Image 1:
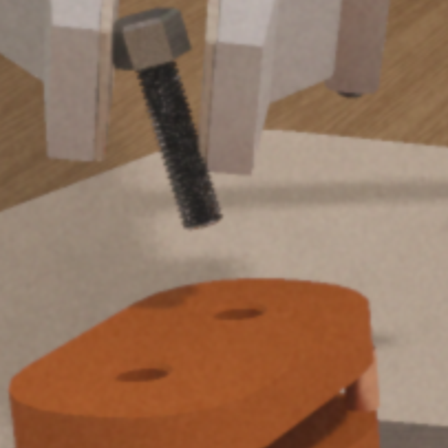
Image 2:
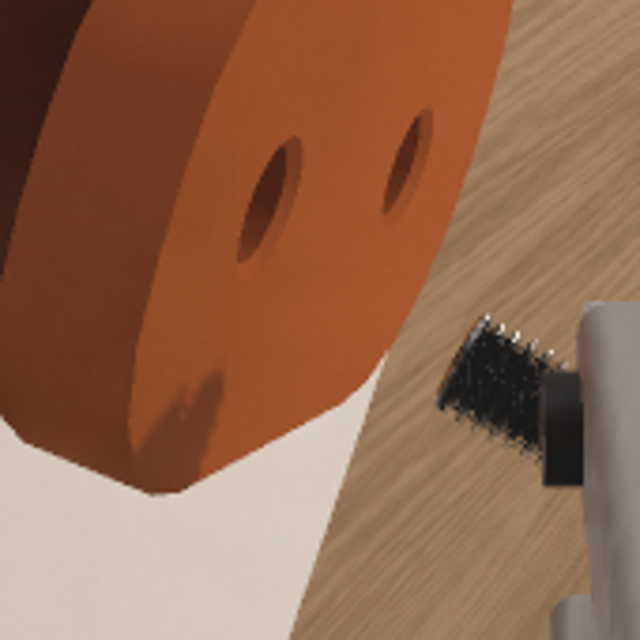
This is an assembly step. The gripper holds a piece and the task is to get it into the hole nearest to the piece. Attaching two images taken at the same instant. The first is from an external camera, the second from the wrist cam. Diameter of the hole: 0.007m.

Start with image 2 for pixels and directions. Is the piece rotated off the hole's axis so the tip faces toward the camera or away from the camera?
toward
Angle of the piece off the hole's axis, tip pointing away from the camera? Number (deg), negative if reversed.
-7
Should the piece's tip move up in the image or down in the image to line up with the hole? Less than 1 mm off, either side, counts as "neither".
up
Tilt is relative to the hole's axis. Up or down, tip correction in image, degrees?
Down 9°
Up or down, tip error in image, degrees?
Up 9°
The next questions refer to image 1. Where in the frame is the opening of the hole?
x=237, y=311
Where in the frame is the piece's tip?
x=203, y=223
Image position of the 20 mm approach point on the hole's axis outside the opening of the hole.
x=225, y=172
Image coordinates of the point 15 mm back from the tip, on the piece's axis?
x=172, y=120
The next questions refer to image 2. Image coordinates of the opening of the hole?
x=270, y=207
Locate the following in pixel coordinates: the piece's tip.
x=458, y=359
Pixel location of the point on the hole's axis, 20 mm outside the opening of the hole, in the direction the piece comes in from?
x=611, y=334
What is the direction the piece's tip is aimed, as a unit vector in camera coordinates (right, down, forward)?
[-0.86, -0.46, 0.21]
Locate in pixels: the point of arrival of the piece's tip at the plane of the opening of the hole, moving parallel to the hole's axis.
x=248, y=279
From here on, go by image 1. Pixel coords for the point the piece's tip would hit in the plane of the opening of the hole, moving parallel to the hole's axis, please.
x=211, y=309
